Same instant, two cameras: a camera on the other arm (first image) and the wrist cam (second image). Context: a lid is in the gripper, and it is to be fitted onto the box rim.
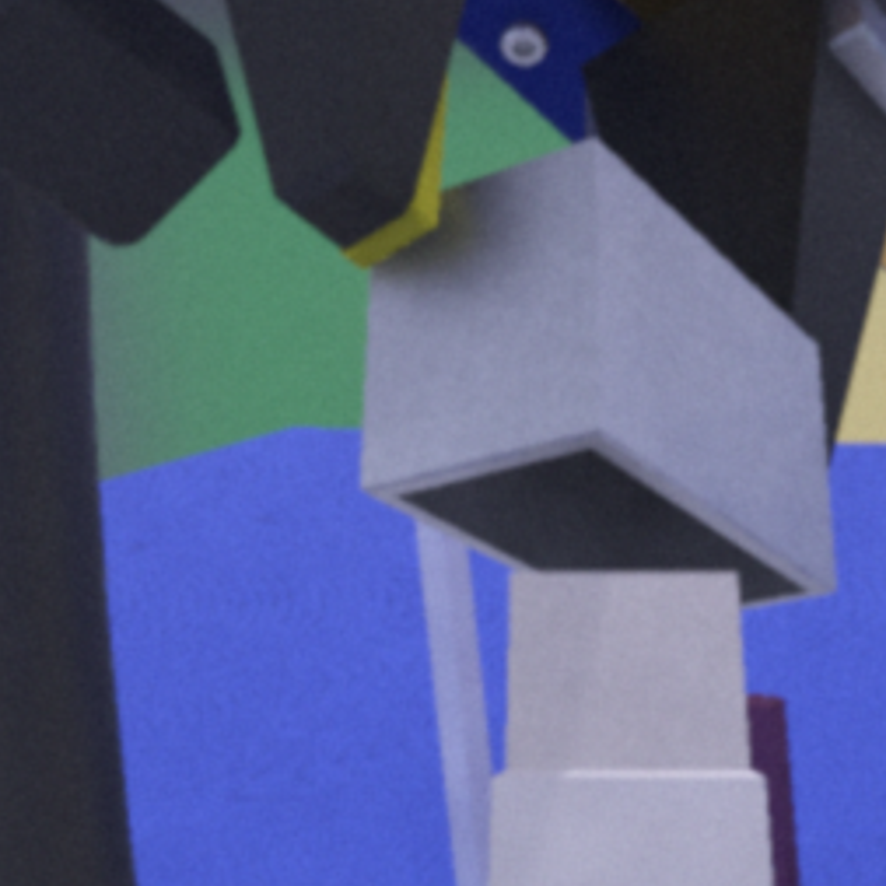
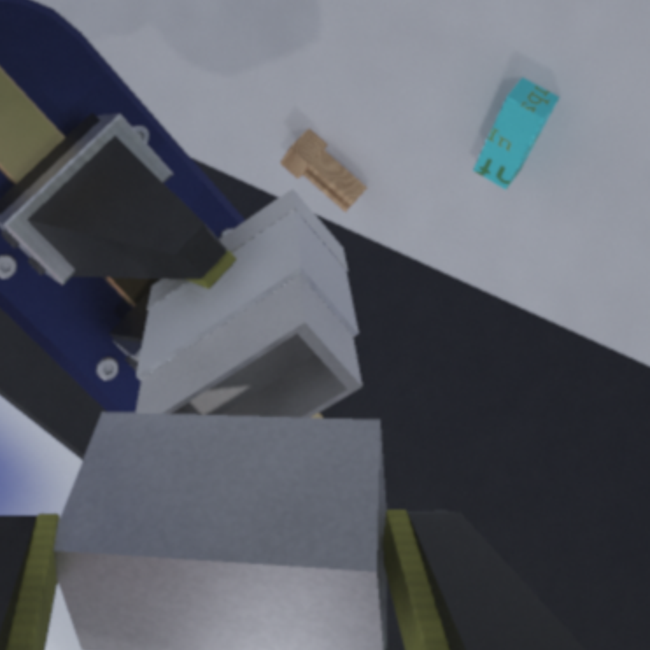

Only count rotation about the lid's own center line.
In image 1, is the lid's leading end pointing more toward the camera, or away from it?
toward
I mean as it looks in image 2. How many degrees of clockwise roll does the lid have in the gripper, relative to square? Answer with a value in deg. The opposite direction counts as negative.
-9
